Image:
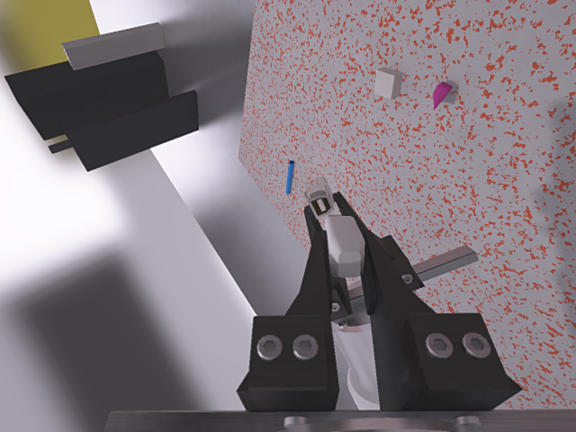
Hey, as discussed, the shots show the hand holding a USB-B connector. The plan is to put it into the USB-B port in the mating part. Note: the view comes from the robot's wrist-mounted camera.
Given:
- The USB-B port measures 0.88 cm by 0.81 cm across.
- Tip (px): (336, 223)
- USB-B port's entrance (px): (321, 205)
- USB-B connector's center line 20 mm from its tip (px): (342, 241)
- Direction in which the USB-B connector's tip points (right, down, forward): [0.03, -0.31, 0.95]
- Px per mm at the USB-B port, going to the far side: 1.9
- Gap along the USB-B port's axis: 28.0 mm
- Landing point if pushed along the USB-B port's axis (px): (330, 201)
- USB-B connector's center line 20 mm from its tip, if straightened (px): (342, 244)
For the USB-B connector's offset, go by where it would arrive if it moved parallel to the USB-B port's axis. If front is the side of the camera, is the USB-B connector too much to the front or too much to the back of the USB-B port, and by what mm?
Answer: Too much to the front, 1.0 mm.
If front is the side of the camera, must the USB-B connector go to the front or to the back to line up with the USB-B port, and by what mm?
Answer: To the back, 1.0 mm.
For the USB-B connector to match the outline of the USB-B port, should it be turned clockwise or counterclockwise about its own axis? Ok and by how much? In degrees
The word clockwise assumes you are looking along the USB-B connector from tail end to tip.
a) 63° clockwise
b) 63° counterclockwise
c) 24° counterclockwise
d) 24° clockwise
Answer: c
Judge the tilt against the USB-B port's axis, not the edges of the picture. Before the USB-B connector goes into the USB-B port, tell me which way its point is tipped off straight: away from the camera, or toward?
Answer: Away
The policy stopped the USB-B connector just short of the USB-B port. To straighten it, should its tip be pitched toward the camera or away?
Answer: Its tip should be pitched toward the camera.
